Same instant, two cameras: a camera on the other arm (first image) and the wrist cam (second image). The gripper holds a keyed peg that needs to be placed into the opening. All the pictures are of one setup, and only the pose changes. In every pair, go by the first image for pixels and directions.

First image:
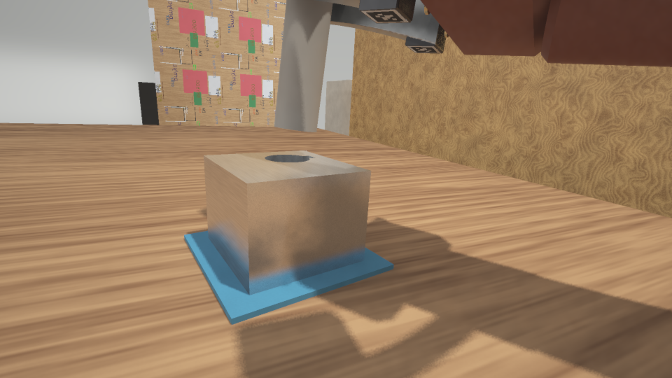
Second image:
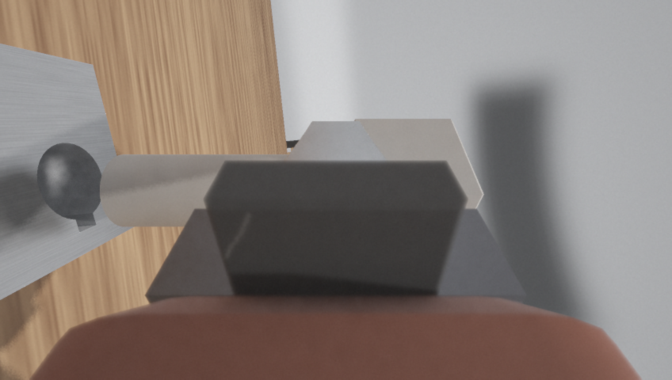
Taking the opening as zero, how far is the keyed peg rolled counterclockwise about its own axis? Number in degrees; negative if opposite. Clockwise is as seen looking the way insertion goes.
35

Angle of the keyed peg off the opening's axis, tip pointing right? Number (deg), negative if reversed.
-5

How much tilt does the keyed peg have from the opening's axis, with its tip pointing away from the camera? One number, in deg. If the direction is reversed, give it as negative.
-2

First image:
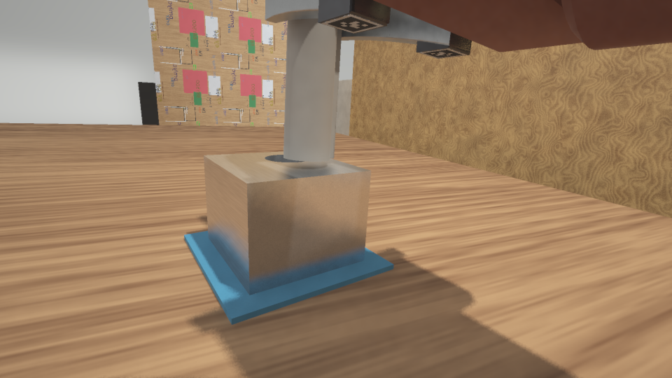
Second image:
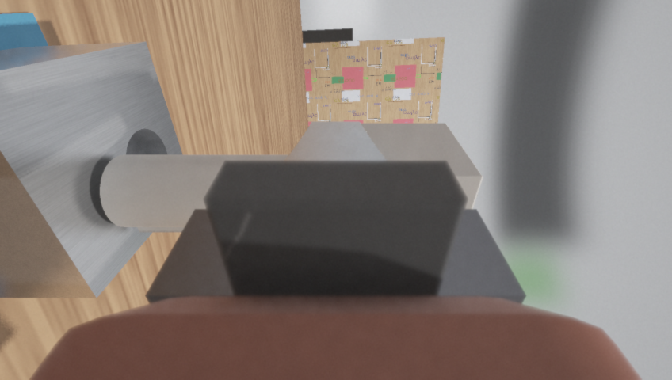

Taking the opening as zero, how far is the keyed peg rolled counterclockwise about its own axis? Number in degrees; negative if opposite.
5

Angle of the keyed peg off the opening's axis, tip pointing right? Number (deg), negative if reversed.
-1

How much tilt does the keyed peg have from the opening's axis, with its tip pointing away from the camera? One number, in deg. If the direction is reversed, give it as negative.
-3

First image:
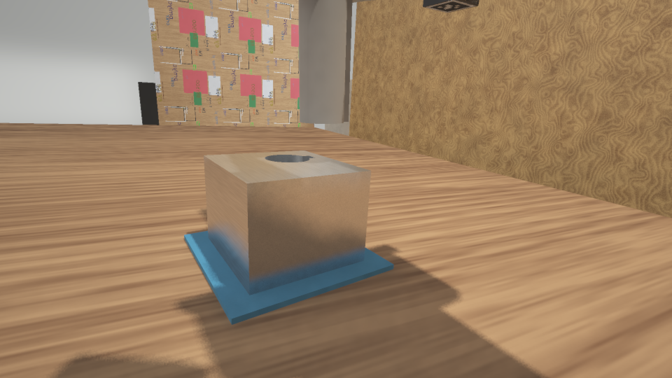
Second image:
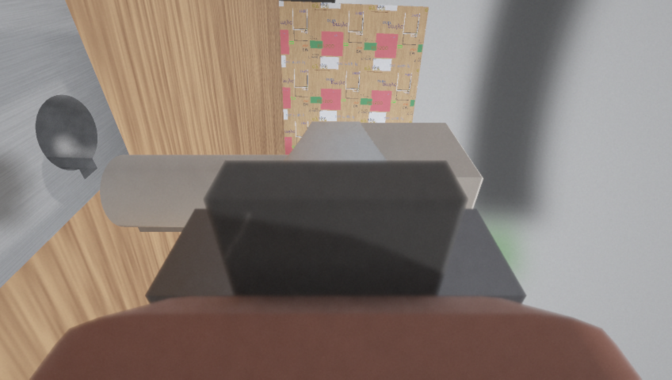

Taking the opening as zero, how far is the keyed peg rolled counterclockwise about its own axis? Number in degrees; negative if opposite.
0

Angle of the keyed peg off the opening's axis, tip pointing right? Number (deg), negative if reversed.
2

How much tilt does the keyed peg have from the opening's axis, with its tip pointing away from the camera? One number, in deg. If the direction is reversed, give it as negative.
1

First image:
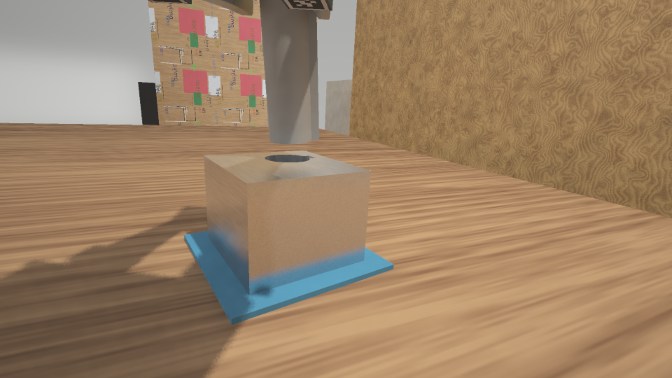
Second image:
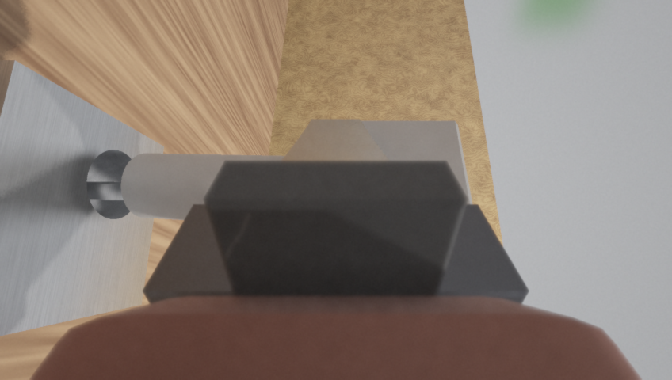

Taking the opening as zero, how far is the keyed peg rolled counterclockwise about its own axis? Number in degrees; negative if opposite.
-29

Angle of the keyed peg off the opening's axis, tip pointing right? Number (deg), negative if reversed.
4

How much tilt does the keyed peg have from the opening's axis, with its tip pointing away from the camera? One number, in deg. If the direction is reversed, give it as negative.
5
